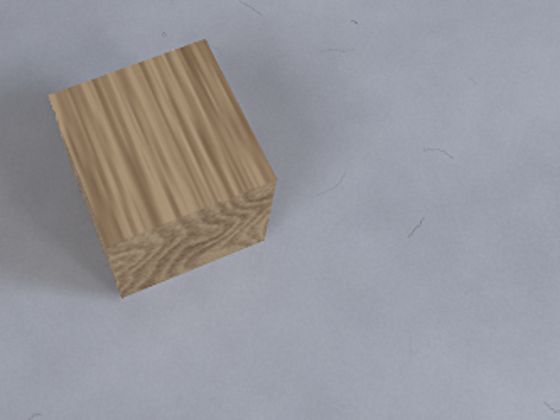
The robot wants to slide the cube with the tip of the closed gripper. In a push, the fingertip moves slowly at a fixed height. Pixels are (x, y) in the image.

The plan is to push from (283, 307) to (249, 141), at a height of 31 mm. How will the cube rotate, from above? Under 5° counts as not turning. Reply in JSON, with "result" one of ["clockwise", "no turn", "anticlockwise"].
{"result": "anticlockwise"}
